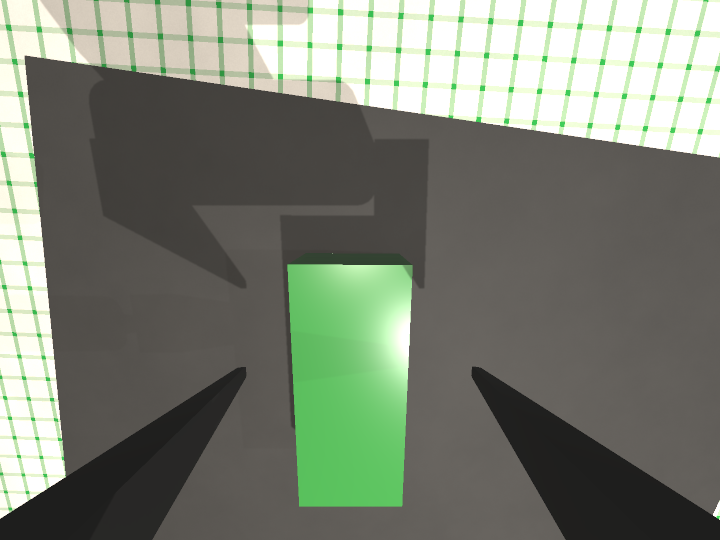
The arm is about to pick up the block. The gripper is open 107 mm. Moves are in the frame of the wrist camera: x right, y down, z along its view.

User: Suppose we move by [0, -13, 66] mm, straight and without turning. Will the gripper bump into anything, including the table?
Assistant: Yes
